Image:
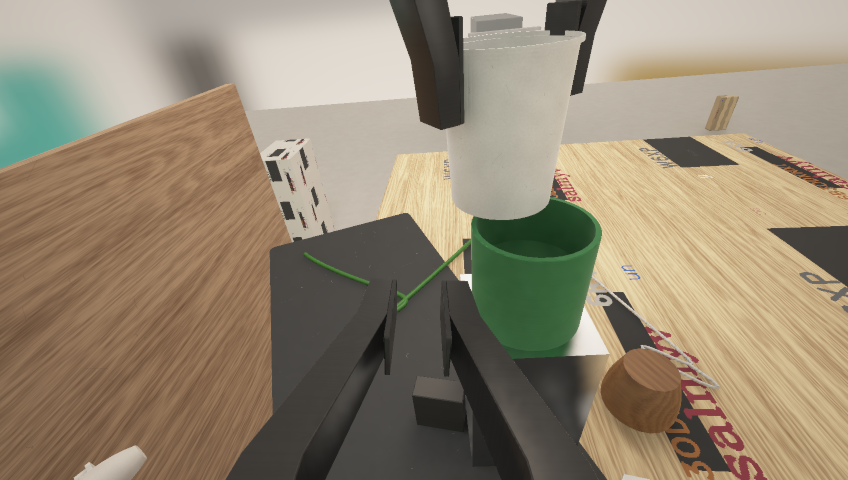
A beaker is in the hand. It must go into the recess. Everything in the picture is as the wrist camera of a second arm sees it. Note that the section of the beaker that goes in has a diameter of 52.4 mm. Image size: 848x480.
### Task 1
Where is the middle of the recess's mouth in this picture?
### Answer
[533, 223]
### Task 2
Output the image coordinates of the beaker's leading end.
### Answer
[499, 195]
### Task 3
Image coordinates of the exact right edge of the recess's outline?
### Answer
[595, 227]
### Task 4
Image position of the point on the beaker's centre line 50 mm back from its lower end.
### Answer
[504, 101]
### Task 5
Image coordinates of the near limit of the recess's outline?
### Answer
[533, 257]
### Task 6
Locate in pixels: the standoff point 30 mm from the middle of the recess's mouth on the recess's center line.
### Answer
[539, 168]
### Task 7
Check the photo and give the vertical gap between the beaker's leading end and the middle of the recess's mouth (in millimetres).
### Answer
5.8 mm
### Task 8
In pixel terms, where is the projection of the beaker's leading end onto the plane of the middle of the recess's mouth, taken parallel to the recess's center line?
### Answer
[499, 204]
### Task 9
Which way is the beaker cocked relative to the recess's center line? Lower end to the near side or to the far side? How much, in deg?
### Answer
0°
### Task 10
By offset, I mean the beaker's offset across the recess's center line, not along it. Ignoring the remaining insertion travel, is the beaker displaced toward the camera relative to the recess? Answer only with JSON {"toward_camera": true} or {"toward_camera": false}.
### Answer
{"toward_camera": false}
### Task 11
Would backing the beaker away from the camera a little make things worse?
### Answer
Yes
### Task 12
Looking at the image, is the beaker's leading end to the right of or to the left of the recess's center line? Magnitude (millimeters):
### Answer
Left, 18.6 mm
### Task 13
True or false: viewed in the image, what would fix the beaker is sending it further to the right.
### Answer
True
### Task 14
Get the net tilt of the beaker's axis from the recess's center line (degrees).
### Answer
0°
